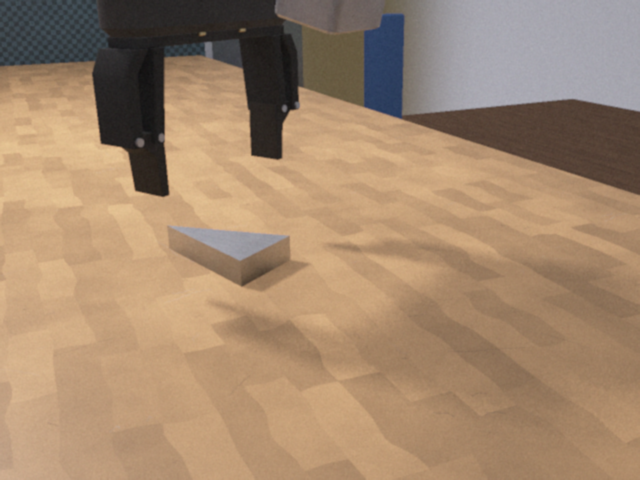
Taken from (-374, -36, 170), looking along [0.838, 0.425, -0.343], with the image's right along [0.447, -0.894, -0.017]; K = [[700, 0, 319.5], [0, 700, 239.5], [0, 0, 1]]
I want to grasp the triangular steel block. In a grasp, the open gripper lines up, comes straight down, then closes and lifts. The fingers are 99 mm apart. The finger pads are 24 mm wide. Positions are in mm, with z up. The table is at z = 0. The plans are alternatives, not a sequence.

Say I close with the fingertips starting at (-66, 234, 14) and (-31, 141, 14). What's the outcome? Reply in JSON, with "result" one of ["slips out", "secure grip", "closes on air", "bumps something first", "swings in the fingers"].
{"result": "slips out"}

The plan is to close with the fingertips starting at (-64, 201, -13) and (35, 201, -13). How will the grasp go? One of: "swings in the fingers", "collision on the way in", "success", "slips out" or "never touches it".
collision on the way in

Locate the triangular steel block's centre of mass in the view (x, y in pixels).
(231, 252)

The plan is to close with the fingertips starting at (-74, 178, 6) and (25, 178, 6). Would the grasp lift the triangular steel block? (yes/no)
yes

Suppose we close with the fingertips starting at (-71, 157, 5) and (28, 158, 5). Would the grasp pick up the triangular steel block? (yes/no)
no

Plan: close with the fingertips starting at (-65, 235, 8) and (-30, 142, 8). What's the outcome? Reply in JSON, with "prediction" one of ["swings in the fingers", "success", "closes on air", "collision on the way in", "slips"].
{"prediction": "slips"}
